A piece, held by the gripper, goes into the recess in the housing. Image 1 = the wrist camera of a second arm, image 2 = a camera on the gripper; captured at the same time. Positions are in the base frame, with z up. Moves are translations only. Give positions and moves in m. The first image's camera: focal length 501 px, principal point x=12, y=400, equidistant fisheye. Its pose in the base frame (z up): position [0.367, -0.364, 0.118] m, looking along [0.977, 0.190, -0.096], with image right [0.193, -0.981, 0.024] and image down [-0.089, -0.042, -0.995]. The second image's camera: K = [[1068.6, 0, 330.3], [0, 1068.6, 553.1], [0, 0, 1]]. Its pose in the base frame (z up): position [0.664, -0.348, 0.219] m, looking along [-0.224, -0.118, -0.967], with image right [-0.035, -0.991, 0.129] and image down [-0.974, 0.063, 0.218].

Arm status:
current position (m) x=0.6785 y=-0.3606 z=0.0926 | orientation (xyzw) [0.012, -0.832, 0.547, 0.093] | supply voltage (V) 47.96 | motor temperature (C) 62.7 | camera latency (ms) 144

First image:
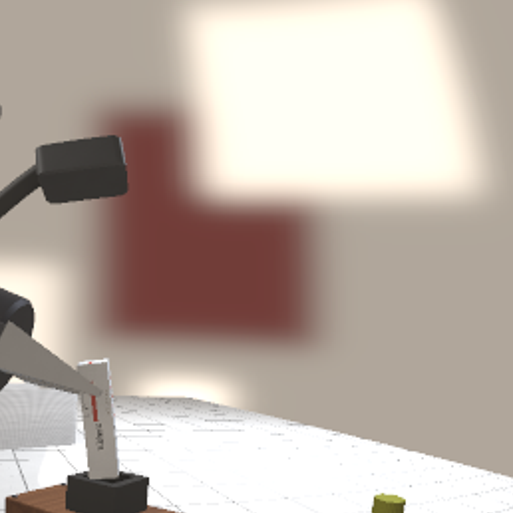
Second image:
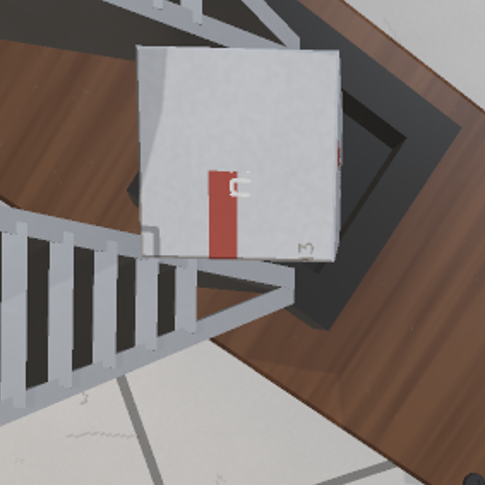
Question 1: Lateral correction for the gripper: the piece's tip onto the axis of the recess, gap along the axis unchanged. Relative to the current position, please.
x=0.0033 y=-0.0026 z=0.0000

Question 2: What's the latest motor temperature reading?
62.7 C
